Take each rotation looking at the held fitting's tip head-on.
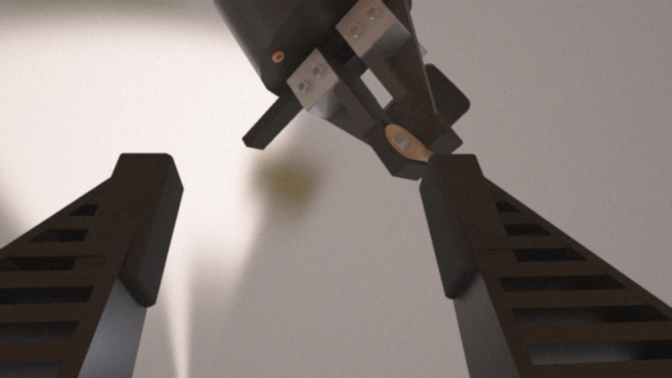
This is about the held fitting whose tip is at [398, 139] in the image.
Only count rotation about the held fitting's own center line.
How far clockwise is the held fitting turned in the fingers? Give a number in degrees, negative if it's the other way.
-8
